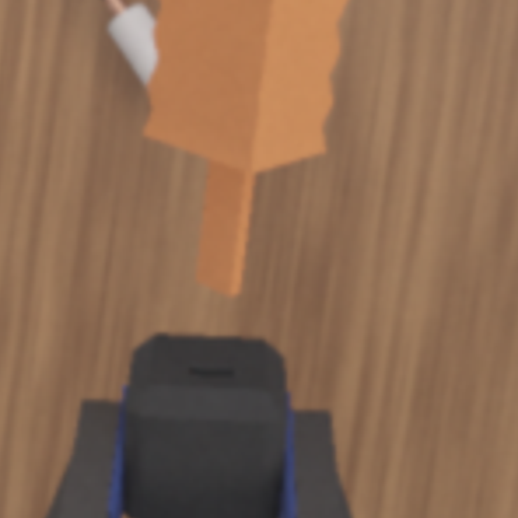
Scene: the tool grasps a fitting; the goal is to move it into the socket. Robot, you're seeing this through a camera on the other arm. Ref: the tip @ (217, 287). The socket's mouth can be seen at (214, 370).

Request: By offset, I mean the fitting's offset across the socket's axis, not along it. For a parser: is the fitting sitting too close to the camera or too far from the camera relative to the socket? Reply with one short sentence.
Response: It is too close to the camera.
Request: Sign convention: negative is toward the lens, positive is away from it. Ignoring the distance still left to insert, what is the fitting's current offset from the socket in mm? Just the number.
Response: -9.7
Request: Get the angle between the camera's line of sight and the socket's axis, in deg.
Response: 62°
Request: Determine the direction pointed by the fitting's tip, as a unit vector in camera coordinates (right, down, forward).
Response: [-0.10, 0.90, 0.42]
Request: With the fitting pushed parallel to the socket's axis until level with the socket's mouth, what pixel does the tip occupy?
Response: (210, 416)
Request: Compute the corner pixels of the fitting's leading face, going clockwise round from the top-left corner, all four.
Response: (195, 281), (204, 278), (239, 293), (230, 296)
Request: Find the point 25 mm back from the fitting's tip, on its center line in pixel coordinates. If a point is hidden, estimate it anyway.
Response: (247, 29)
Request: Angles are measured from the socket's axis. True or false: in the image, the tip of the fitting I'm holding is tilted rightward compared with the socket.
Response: False
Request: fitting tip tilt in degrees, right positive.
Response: -3
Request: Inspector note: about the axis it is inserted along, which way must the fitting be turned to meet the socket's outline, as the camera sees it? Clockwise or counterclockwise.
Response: counterclockwise
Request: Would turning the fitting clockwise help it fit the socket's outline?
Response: No.
